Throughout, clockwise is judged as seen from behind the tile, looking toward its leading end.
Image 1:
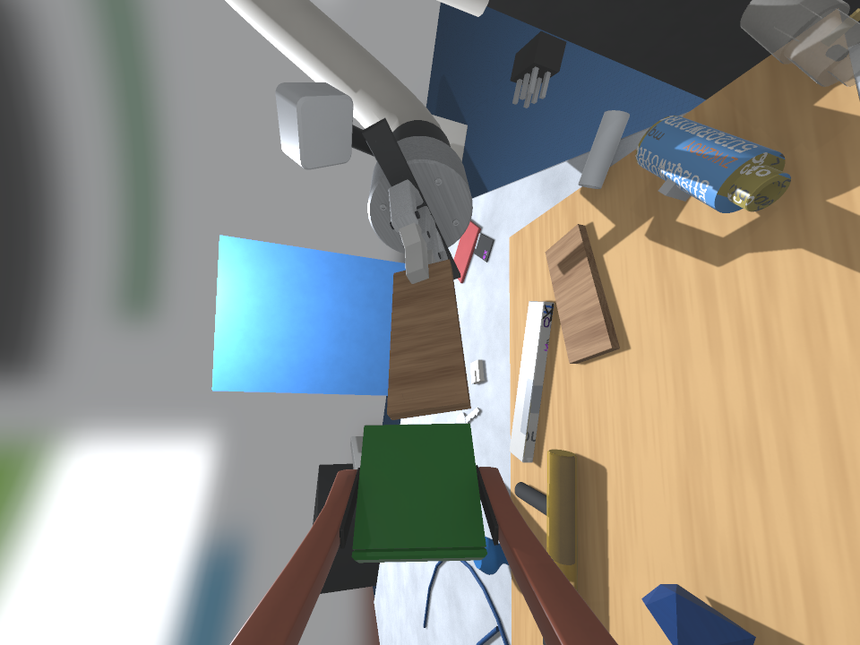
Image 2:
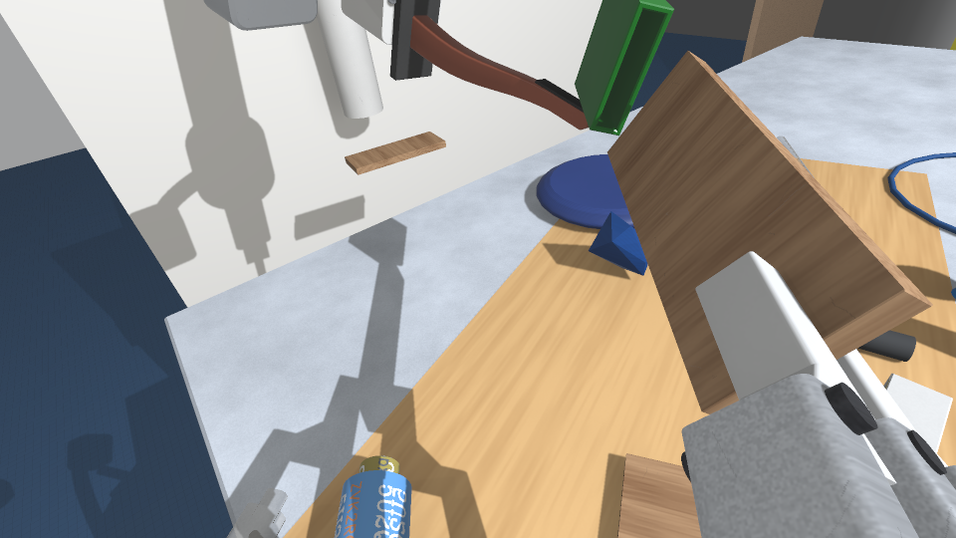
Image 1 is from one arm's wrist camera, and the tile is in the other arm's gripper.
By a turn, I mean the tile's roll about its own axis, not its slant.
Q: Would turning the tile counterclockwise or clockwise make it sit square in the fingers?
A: Clockwise
